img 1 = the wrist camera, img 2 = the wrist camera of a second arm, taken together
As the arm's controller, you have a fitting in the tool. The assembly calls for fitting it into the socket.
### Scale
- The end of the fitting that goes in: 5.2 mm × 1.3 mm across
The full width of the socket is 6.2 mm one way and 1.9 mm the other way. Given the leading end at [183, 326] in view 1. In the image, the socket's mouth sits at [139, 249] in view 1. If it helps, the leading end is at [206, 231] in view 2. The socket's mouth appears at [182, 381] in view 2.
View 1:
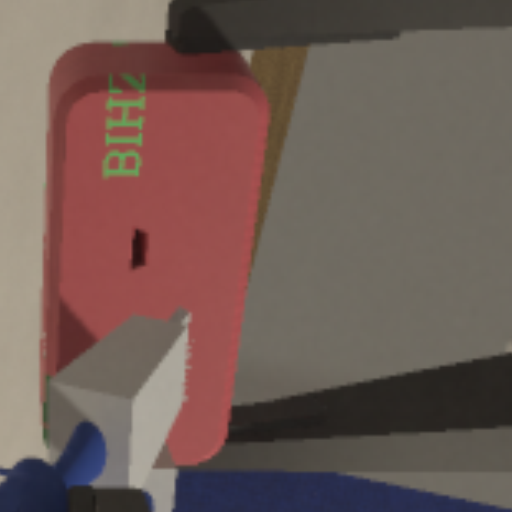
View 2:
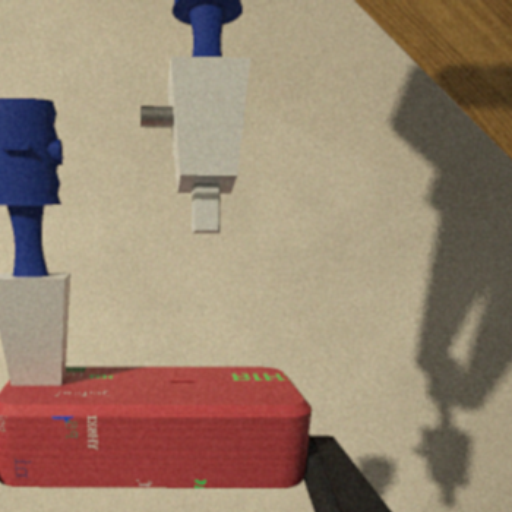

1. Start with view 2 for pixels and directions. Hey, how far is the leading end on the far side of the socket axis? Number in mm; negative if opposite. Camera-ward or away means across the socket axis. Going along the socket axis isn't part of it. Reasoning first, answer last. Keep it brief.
View 2: leading end at [206, 231], socket at [182, 381]
View 1: leading end at [183, 326], socket at [139, 249]
Let g be the gap along the axis, d the offset away from view 2's camera, and s the offset to the right in view 2
s ≈ 3.5 mm
In view 2 it looks 26.7 mm out along the axis: 0.95 g + 0.3 d = 26.7
In view 1 it looks 2.8 mm across the axis (right is positive): -0.93 d + 0.36 s = 2.8
Solving: g = 28.6 mm, d = -1.7 mm
Answer: -1.7

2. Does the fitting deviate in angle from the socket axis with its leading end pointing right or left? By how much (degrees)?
Right, 2°

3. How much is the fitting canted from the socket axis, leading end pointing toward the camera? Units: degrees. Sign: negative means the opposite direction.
26
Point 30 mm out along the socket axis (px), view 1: [166, 358]
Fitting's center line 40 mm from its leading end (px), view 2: [207, 20]
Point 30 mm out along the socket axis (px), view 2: [187, 222]
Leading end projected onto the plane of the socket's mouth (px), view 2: [200, 384]
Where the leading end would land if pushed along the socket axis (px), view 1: [155, 225]

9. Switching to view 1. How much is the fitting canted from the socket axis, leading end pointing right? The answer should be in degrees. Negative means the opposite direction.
25

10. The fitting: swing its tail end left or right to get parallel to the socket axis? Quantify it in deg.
Right, 25°
